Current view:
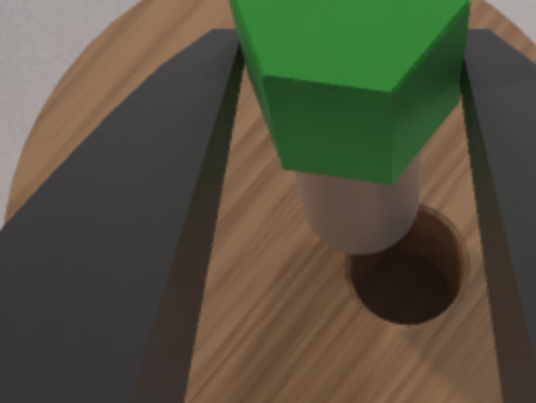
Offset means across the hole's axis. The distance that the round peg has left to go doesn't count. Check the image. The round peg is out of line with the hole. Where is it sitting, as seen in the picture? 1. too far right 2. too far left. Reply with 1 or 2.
2

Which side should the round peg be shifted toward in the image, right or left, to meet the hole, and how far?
Right, 8.6 mm

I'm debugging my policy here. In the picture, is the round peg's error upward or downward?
Upward

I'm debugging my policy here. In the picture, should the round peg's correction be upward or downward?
Downward

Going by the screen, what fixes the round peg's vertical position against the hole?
Bring it lower

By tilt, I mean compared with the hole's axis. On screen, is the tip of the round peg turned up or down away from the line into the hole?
down

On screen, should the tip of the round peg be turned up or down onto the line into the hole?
up
